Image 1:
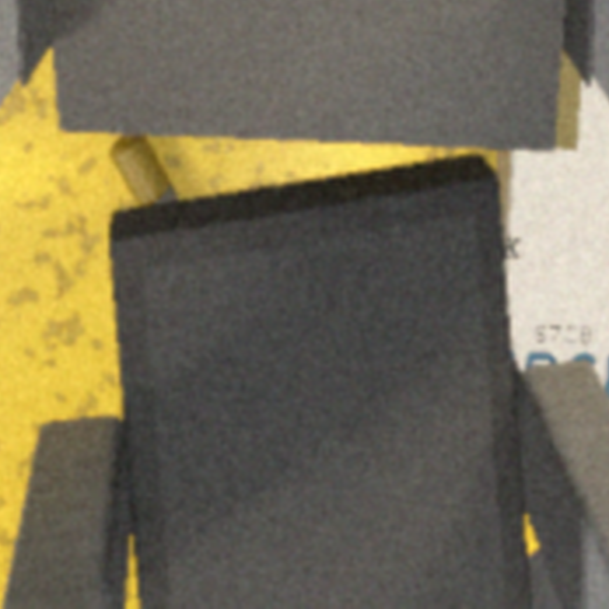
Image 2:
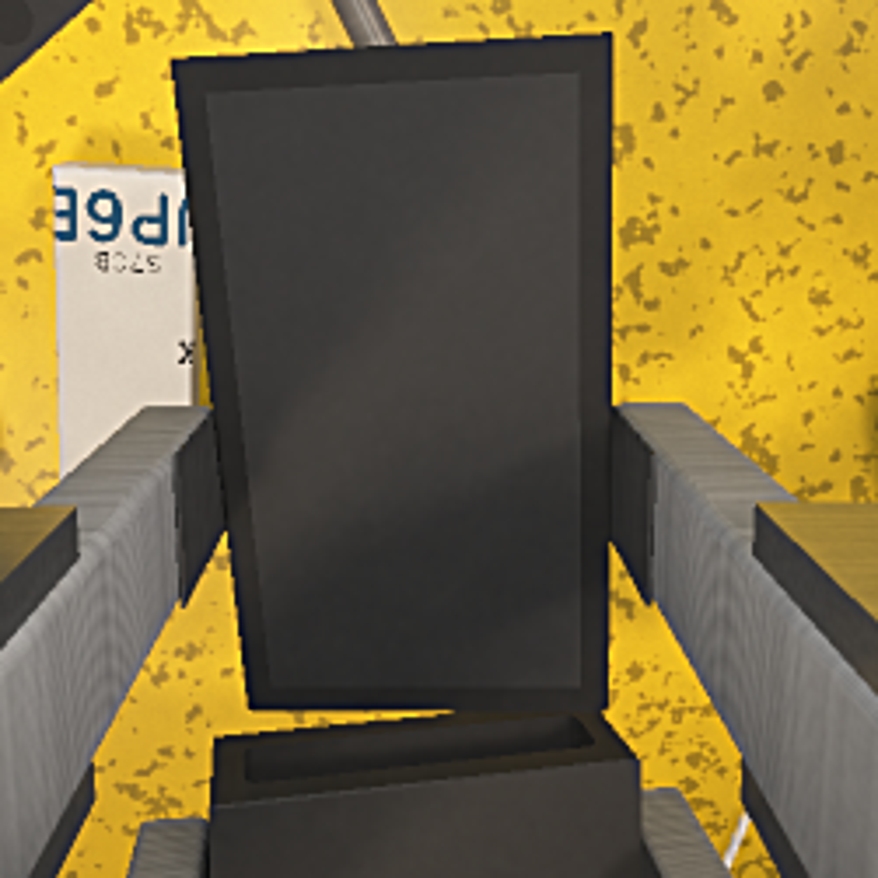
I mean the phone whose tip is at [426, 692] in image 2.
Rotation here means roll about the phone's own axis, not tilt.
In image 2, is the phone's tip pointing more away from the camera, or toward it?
Away
